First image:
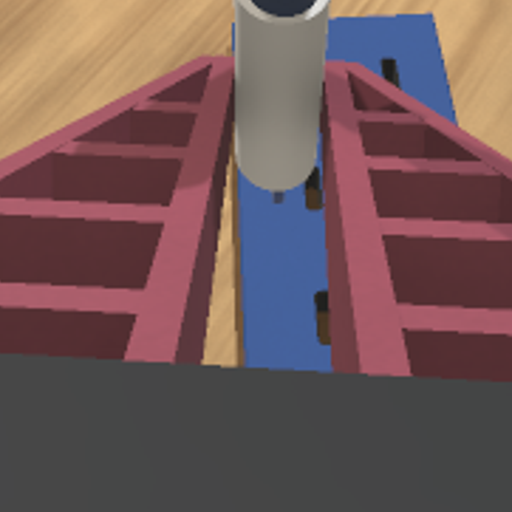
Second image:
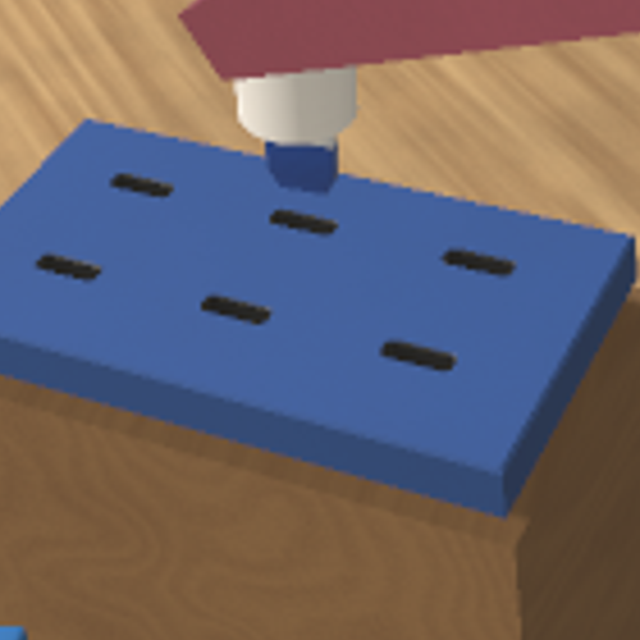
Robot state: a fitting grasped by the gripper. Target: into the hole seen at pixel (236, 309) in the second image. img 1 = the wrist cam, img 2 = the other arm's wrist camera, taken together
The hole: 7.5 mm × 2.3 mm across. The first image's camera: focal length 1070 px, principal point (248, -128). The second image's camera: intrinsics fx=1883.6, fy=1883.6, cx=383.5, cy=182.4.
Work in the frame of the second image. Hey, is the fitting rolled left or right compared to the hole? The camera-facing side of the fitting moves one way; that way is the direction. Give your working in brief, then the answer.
Across its tip, its midline runs from (280, 183) to (328, 192)
Matched to the hole, that would run from (281, 181) to (327, 194)
So it's rolled about 6° right
Answer: right
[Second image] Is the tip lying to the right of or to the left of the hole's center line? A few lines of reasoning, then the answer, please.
Tip at (304, 187), hole at (236, 309)
Gap along the axis ≈ 24.6 mm
Pushed straight in, it lands at (334, 385)
Its miss has a component of 84.3 px right
Scale that way ≈ 9.94 px/mm
Offset = 84.3 / 9.94 = 8.5 mm
Answer: right
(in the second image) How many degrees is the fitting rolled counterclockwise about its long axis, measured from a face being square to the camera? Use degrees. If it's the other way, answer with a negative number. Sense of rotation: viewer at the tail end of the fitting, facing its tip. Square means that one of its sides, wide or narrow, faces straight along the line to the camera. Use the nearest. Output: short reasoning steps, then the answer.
Across its tip, its midline runs from (280, 183) to (328, 192)
Square to the camera, that would run from (278, 190) to (330, 185)
So it's rolled about 24° clockwise
Answer: -24
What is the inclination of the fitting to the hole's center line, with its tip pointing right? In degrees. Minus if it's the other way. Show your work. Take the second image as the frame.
Tip at (304, 187)
10 mm back along its center line: (297, 96)
If it were straight, that would be at (290, 97)
The difference has a component of 6.5 px right
At about 11.5 px/mm, that's 6.5 / 11.5 = 0.6 mm
Its tail end leans asin(0.6 / 10) = 3° that way, so its tip points left
Answer: -3
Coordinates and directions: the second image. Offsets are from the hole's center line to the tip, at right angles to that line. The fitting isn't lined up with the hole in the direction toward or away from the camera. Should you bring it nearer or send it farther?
Farther
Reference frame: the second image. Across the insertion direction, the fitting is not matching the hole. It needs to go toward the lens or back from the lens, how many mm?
Back from the lens, 14.0 mm.
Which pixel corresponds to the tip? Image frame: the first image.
(274, 187)
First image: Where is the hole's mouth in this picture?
(312, 187)
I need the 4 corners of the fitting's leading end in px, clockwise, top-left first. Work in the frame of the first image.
(267, 172), (275, 171), (281, 203), (273, 204)
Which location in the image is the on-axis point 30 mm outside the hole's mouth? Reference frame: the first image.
(316, 68)
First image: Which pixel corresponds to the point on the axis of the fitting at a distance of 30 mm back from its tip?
(279, 50)
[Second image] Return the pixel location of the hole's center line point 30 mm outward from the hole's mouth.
(190, 69)
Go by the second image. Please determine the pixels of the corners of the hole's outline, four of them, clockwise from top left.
(210, 294), (273, 310), (262, 324), (199, 308)
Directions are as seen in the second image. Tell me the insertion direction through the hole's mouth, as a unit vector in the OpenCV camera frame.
[0.10, 0.79, 0.60]
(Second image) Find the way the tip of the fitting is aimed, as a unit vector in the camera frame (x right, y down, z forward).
[0.04, 0.80, 0.61]
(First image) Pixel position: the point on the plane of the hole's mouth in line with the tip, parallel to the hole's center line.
(275, 280)
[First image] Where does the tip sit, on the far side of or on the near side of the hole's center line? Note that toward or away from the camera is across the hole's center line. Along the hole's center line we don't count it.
near side
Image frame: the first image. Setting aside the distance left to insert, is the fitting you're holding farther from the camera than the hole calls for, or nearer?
Nearer
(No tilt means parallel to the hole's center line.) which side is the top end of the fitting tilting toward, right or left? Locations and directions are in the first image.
right
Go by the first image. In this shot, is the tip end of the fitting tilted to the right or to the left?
It's tilted to the left.
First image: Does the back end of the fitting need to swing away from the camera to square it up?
Yes
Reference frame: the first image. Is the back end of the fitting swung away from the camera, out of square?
No
